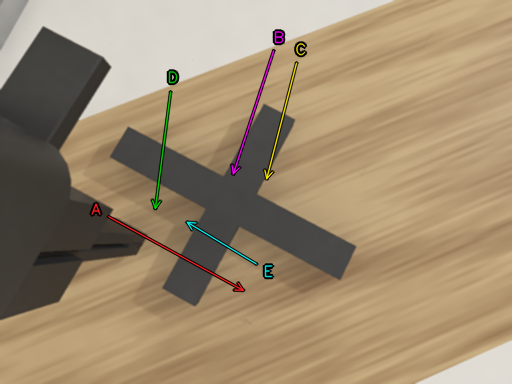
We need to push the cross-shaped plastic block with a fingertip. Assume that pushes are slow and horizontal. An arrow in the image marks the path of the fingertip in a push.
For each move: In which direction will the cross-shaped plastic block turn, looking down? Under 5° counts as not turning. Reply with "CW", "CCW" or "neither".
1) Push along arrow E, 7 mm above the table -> CW
